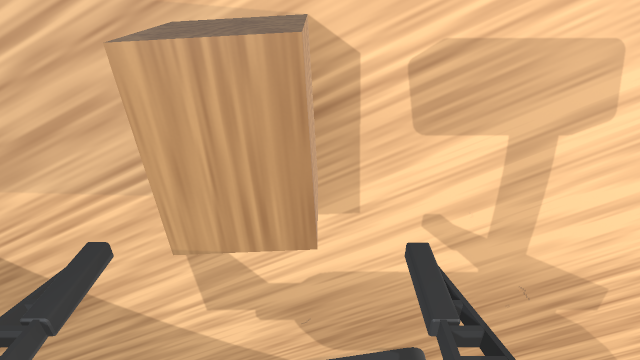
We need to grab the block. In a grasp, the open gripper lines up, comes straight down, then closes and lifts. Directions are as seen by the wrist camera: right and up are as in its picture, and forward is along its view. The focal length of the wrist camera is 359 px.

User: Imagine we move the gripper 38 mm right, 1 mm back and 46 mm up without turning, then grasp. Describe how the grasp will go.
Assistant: A finger hits the block on the way in.
